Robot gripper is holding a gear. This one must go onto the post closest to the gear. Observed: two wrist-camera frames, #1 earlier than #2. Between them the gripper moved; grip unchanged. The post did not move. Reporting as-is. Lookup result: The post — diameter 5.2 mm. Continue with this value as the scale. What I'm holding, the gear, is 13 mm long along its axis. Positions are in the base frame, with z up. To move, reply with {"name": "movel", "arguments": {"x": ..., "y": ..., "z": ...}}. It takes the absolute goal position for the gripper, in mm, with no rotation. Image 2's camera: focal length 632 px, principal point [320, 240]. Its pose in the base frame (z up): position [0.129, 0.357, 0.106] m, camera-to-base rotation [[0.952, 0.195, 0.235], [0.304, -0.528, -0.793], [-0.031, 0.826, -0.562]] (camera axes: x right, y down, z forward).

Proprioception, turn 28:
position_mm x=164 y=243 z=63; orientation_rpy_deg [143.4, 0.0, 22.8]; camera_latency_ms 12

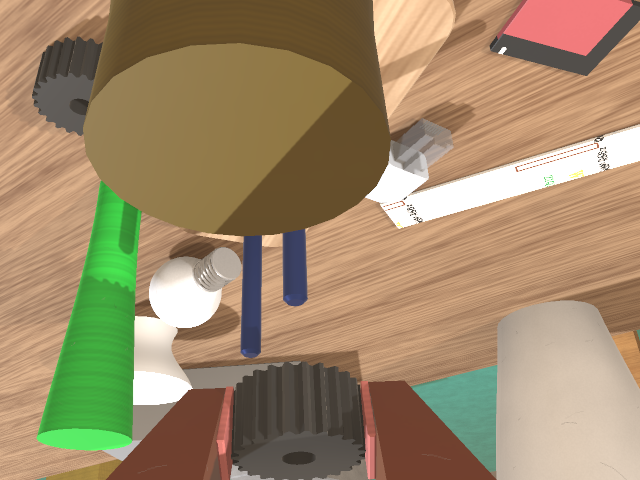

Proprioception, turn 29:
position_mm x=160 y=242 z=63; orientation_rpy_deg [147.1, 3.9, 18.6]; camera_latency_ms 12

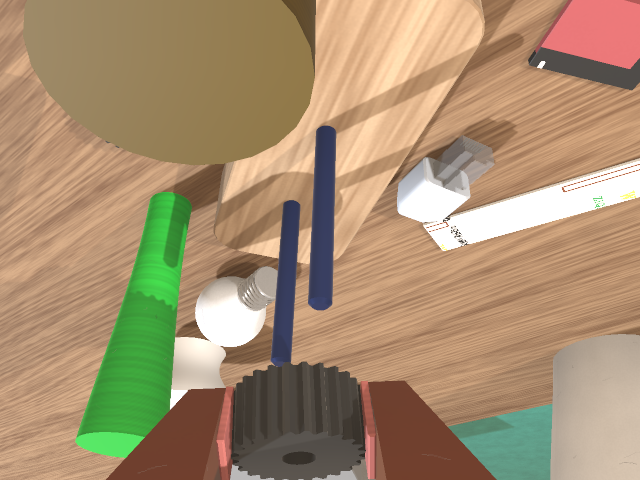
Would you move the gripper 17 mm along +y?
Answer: {"name": "movel", "arguments": {"x": 160, "y": 259, "z": 63}}
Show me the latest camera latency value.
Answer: 12 ms
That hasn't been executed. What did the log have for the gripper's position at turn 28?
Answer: x=164 y=243 z=63
